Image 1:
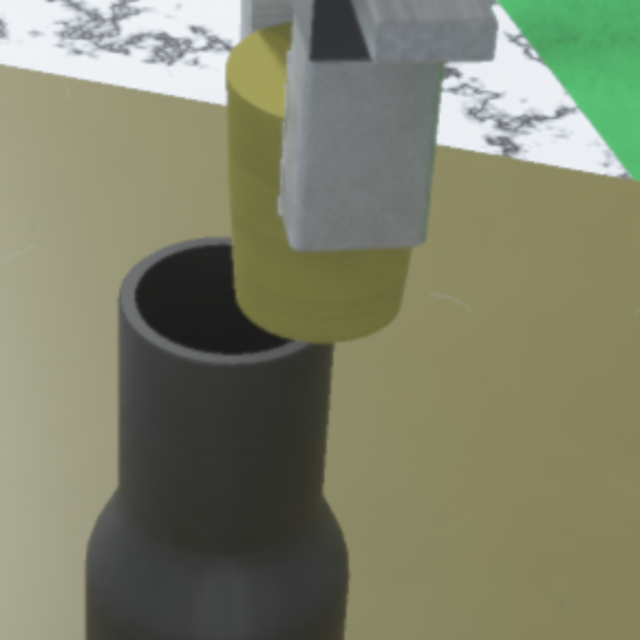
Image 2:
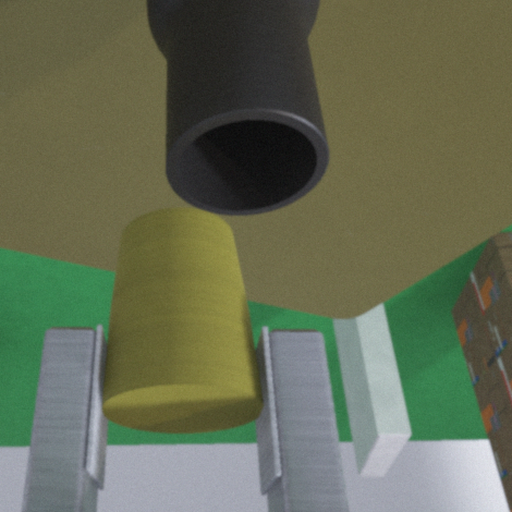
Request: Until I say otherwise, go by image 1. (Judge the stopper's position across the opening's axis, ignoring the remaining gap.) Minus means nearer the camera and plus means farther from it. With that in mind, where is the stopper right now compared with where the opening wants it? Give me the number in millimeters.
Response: -12.7 mm
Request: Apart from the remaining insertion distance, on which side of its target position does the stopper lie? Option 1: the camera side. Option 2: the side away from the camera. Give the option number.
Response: 1
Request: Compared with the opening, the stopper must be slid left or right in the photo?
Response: Left
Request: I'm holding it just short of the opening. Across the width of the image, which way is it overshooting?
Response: To the right.
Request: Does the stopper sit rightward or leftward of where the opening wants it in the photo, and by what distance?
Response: Rightward, 14.2 mm
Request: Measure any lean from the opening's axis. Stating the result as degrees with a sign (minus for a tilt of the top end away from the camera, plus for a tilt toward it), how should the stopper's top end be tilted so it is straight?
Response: +2°
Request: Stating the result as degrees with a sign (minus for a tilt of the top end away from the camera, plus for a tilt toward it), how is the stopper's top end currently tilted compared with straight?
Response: -2°
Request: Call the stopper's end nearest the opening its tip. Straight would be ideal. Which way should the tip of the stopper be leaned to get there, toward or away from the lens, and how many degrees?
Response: Away from the lens, 2°
